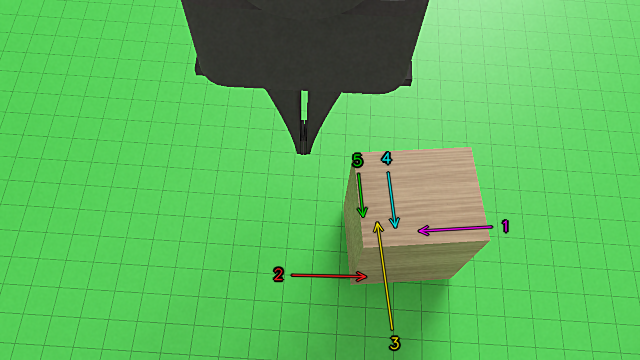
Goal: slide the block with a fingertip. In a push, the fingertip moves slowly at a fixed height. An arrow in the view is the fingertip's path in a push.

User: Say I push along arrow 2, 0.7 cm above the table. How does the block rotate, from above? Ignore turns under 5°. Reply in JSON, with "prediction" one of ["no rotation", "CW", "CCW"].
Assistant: {"prediction": "CCW"}
